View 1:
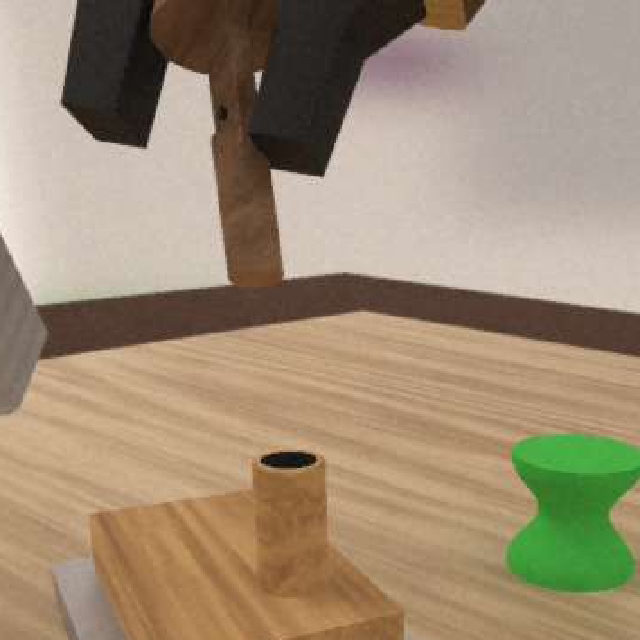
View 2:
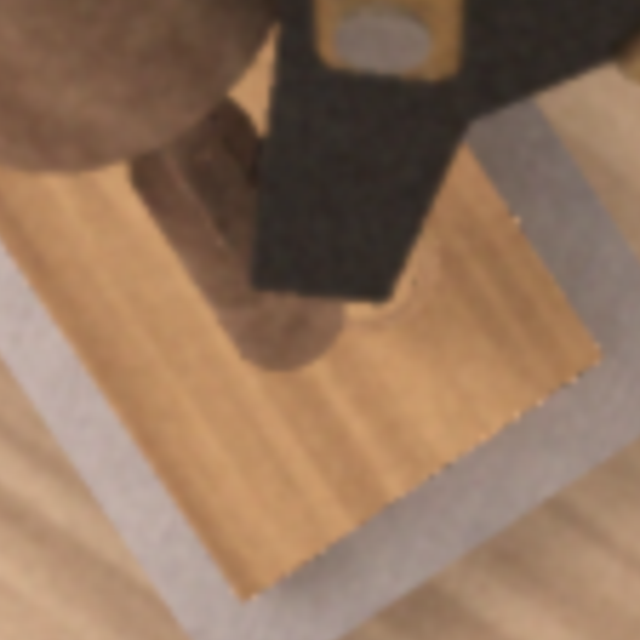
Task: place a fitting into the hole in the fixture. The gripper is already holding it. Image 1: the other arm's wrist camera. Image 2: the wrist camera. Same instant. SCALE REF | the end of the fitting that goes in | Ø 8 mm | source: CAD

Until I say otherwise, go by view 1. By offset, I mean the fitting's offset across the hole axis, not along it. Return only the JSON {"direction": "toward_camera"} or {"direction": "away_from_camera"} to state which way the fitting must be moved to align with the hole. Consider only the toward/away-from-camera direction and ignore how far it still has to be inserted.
{"direction": "away_from_camera"}
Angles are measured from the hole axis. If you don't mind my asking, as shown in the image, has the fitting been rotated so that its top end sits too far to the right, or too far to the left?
Its top end sits 5° too far to the left.
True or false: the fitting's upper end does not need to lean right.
false
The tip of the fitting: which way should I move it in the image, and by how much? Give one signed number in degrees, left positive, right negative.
5°
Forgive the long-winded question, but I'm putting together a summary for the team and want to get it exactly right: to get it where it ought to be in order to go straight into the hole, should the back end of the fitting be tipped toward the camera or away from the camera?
Toward
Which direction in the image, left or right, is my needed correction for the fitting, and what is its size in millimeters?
Right, 3.7 mm
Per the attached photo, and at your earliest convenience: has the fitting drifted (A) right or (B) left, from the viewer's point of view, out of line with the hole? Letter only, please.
B
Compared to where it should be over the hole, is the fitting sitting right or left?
left
